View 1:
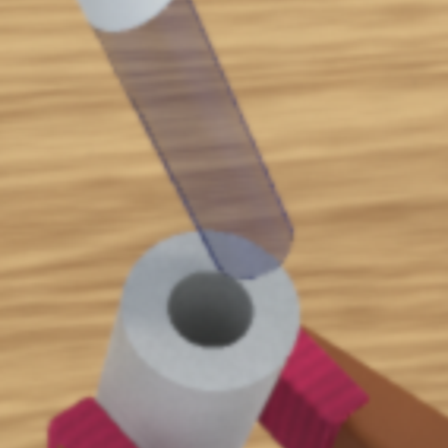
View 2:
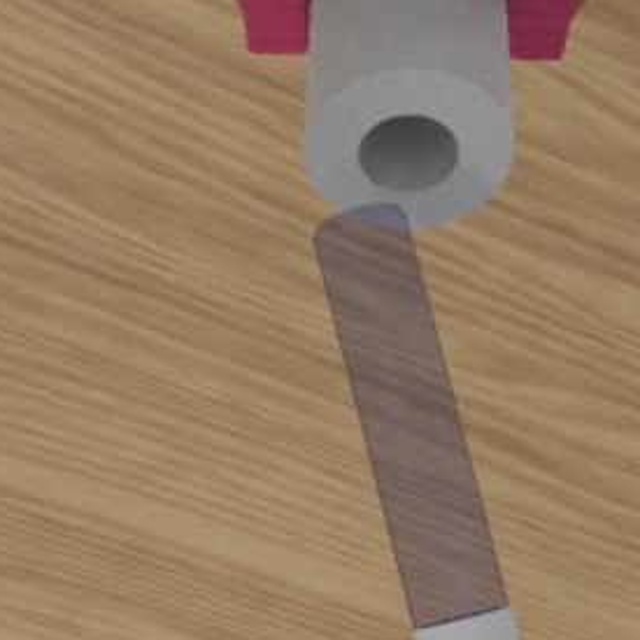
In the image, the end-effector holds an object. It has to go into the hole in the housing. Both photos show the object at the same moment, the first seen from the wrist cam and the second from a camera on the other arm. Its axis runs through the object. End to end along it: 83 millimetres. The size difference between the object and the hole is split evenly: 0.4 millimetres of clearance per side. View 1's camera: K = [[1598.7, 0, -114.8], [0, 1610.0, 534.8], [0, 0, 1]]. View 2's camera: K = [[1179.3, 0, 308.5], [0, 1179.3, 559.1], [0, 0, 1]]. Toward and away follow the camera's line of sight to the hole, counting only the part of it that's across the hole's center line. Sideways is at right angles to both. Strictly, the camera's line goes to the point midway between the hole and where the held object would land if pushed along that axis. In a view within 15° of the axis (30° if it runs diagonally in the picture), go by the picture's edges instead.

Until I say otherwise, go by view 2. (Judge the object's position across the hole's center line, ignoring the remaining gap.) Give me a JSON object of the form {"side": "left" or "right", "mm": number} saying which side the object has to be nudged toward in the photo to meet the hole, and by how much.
{"side": "right", "mm": 5}
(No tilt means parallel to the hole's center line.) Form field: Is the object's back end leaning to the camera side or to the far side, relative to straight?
The back end leans 25.6° to the far side.
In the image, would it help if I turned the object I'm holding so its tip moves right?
Yes
